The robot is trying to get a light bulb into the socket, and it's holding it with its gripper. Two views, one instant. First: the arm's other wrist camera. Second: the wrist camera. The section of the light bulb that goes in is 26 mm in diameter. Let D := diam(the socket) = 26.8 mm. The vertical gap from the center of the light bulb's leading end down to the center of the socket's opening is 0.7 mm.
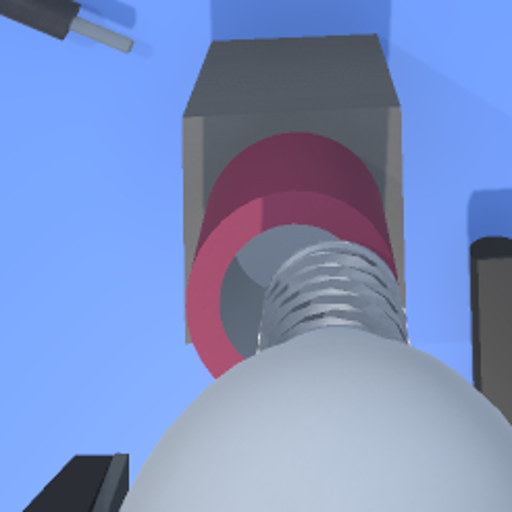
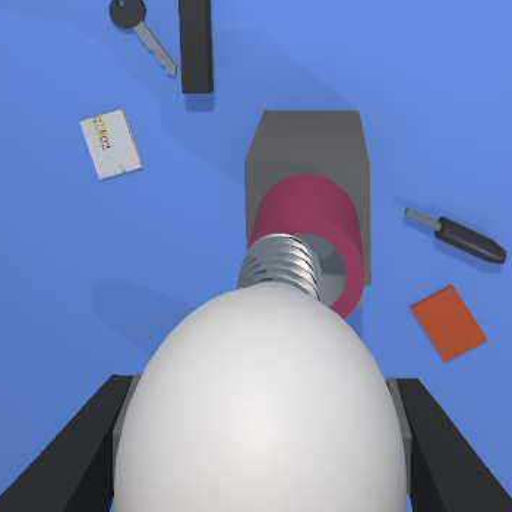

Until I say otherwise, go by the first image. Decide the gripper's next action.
Tilt the light bulb's rear end 2° to the near side, pivoting on its leading end. Shift the light bulb 7.1 mm left and 1.4 mm to the near side. Then push it straight in.
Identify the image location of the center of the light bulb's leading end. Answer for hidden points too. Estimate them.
(332, 306)
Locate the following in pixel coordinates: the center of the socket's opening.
(293, 299)
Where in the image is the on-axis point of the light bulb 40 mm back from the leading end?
(336, 489)
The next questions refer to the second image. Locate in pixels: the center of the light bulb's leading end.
(281, 269)
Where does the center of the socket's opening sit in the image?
(303, 273)
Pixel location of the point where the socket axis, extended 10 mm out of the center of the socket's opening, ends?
(302, 295)
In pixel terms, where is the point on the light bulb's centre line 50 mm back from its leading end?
(265, 410)
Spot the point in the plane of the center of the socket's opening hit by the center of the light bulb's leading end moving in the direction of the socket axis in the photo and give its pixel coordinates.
(281, 268)
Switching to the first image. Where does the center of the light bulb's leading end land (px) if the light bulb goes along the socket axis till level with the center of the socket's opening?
(332, 304)
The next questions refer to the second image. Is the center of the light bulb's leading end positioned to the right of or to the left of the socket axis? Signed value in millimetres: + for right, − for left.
-7.3
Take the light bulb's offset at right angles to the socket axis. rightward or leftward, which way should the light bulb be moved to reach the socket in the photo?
rightward
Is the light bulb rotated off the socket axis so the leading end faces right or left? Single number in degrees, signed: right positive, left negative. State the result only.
-1
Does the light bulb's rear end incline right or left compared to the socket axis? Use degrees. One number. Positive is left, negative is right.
-1
